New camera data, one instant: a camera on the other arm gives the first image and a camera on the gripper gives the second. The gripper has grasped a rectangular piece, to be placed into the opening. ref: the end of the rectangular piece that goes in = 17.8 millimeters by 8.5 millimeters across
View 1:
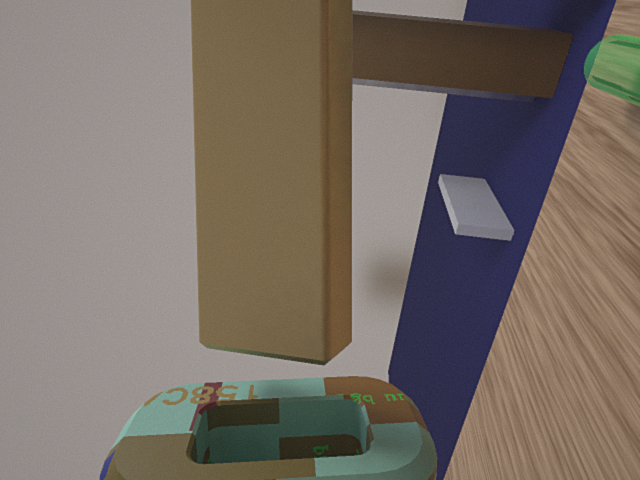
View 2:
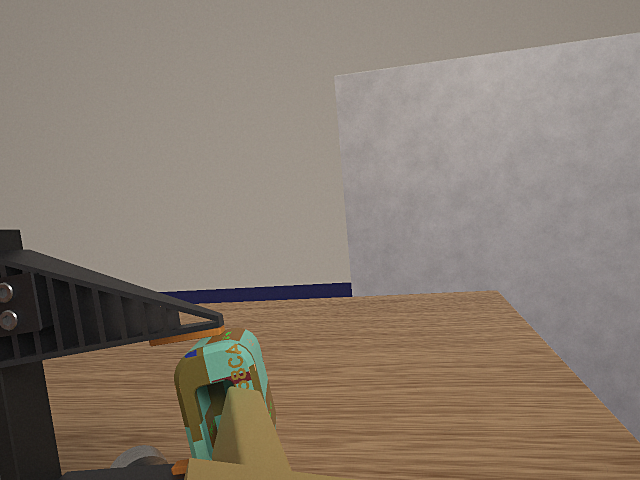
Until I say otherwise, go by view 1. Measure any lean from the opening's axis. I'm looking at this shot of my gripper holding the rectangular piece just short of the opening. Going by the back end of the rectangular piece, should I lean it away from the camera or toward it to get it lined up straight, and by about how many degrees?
Toward the camera, 9°
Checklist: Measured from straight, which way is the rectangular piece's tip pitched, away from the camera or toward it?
The tip is pitched 9° toward the camera.
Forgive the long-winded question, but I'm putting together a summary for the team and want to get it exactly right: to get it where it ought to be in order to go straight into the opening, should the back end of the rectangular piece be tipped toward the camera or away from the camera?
Toward
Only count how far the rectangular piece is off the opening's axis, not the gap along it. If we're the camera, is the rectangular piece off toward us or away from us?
away from us
